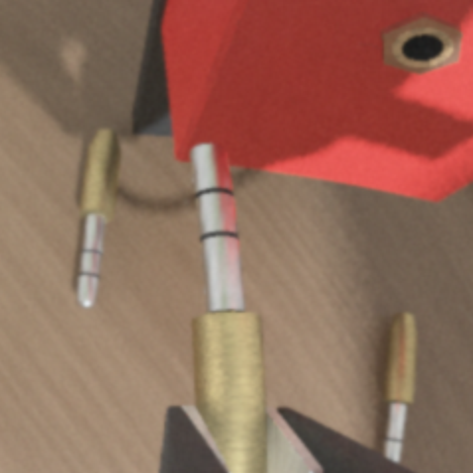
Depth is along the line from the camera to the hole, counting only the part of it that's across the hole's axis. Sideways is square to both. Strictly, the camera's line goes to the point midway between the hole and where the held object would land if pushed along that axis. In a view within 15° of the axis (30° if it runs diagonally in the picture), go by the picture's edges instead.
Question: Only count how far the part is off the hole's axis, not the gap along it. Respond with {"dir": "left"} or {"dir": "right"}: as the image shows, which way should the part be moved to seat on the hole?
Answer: {"dir": "right"}
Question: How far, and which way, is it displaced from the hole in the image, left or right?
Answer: 38.6 mm left
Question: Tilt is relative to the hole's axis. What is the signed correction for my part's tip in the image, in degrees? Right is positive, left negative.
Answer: 2.0°
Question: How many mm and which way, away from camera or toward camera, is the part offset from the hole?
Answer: 9.2 mm away from the camera.
